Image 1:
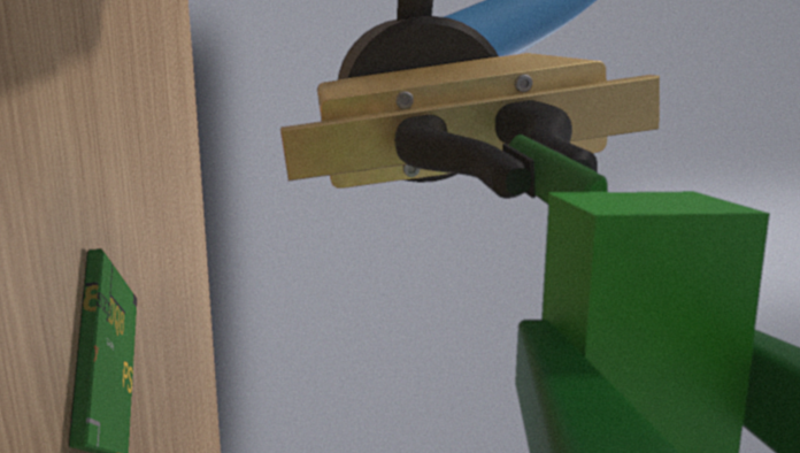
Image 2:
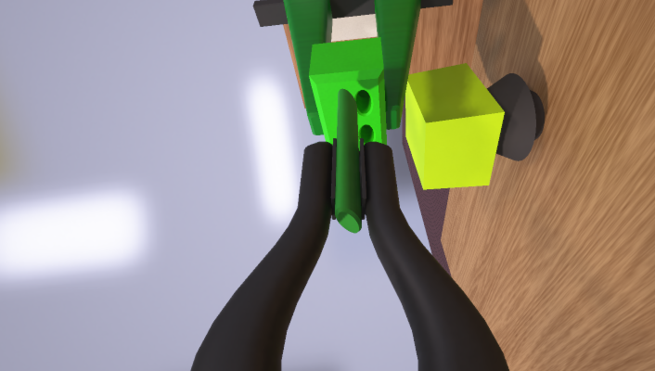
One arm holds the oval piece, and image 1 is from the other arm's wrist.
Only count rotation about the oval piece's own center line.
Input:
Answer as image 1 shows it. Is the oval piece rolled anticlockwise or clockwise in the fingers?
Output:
Clockwise
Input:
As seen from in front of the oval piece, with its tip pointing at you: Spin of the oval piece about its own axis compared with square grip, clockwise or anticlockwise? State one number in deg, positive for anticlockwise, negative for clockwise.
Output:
-22.0
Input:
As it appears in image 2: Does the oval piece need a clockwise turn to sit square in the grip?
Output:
Yes
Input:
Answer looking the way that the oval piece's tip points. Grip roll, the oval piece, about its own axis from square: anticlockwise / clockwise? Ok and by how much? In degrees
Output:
Anticlockwise, 22.0°
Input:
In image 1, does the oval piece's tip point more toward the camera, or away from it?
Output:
Toward
